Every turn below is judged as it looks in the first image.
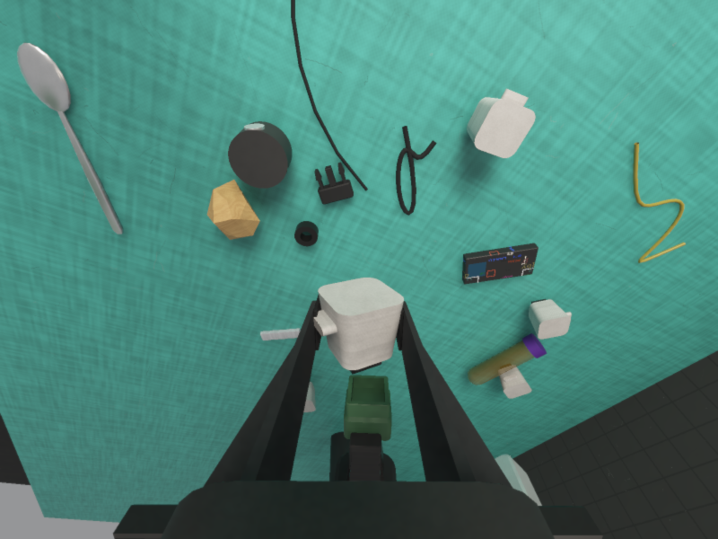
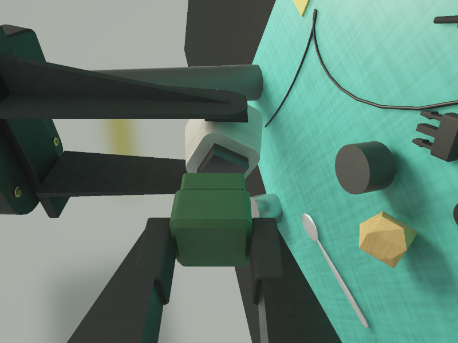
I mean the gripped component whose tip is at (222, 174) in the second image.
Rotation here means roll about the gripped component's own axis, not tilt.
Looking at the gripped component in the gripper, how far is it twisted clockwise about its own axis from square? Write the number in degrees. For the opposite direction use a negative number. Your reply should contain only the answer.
-27
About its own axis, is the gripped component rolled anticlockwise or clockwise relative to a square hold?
anticlockwise
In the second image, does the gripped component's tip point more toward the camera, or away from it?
toward
